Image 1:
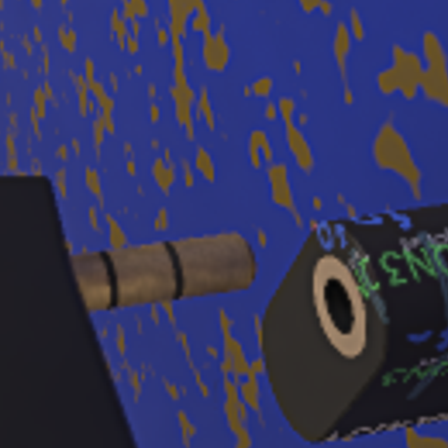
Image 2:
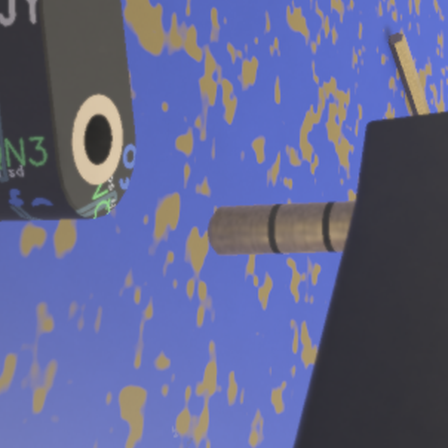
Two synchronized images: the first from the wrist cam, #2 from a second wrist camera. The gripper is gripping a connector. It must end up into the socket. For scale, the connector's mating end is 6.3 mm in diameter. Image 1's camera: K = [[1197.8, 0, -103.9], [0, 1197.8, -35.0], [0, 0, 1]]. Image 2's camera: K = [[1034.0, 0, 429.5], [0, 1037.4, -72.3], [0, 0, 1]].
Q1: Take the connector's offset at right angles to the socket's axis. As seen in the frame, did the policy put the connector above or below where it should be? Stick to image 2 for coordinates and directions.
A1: Below

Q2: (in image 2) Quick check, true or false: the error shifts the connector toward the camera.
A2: False
